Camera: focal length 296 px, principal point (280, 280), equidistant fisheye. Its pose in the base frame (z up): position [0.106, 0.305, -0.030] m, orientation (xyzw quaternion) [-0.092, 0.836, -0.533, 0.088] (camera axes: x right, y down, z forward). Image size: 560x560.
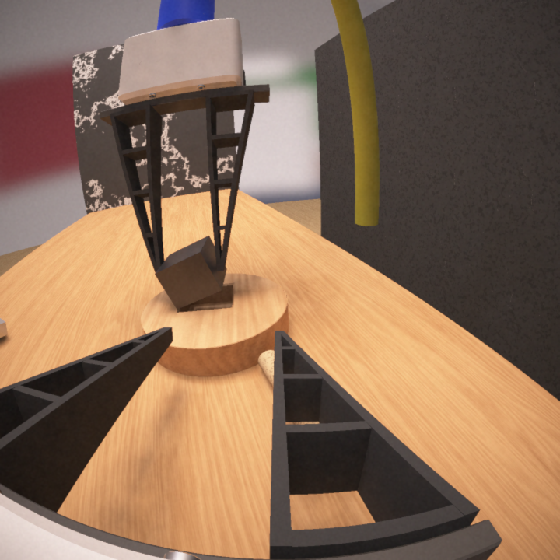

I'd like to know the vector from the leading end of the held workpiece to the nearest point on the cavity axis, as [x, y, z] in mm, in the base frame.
[-1.5, -1.5, 0.0]
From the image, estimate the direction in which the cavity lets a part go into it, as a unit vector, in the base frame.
[0.00, 0.00, -1.00]
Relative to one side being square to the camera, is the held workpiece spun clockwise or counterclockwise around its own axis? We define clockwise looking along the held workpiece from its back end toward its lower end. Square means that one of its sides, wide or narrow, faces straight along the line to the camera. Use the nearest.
clockwise
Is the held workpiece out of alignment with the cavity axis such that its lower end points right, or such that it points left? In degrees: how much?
20 degrees right
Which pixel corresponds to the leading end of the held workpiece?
(203, 288)
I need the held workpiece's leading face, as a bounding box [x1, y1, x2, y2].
[177, 269, 227, 309]
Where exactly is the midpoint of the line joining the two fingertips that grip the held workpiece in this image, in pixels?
(190, 272)
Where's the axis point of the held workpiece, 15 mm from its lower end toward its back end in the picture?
(192, 270)
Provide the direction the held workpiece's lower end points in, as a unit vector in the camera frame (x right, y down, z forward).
[0.39, 0.82, 0.42]
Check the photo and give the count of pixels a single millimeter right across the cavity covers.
1.4
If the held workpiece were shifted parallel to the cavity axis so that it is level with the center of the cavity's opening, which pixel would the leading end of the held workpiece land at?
(204, 297)
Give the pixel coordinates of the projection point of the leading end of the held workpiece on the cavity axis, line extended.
(205, 287)
